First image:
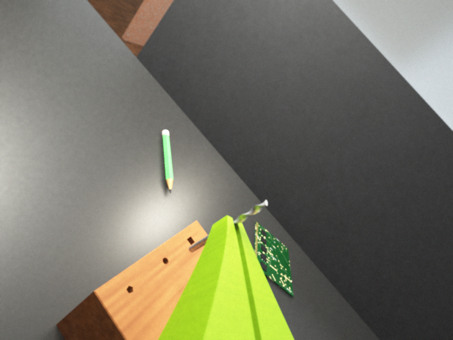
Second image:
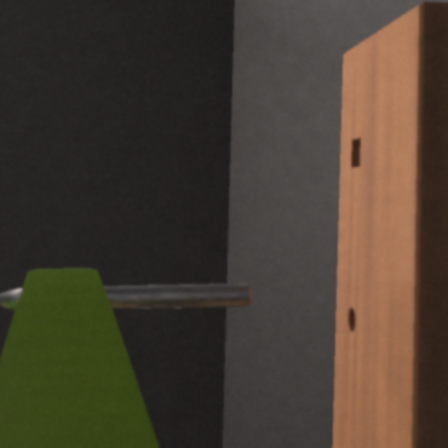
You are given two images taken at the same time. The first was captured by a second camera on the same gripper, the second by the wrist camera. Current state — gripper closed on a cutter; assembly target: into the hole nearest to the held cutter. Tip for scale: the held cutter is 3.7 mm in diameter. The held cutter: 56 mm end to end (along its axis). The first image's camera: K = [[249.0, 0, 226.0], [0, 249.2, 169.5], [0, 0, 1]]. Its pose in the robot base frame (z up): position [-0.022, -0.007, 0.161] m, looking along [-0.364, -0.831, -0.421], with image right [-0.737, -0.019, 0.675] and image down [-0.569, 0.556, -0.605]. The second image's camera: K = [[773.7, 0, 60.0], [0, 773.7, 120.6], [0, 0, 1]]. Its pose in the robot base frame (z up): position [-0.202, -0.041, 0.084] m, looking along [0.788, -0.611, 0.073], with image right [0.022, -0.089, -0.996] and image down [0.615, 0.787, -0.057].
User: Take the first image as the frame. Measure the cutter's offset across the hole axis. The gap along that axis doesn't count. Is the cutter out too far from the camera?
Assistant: Yes
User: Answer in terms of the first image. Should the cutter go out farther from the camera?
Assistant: No
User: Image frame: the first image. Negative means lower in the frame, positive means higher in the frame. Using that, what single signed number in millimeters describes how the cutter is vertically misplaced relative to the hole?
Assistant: -4 mm
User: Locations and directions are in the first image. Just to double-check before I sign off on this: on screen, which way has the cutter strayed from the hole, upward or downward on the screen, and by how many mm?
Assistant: Downward, 4 mm
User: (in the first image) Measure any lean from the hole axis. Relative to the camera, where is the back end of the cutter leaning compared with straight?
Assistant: Toward the camera
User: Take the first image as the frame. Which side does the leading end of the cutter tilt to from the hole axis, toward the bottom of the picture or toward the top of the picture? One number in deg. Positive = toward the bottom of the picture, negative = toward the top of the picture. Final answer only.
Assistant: -3.9
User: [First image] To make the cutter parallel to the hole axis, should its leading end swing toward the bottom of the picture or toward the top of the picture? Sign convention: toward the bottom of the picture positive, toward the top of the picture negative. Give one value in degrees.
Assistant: 3.9
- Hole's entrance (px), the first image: (165, 260)
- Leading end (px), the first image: (190, 249)
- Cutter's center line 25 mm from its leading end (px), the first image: (220, 231)
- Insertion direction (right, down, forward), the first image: [-0.68, 0.61, 0.42]
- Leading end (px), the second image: (249, 294)
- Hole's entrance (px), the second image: (351, 319)
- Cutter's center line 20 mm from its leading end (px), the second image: (126, 297)
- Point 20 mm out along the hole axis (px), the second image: (229, 310)
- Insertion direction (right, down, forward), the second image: [1.00, 0.06, -0.07]
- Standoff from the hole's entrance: 17 mm
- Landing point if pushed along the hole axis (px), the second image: (359, 302)
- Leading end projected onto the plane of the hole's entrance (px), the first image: (172, 263)
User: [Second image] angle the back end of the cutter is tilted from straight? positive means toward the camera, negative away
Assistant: +3.2°
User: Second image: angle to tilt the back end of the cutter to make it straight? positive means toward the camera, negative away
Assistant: -3.2°
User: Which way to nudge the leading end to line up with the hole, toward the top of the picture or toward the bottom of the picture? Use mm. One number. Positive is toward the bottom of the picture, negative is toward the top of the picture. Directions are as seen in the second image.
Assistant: 3
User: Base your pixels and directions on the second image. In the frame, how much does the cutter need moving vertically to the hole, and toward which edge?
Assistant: 3 mm, toward the bottom edge
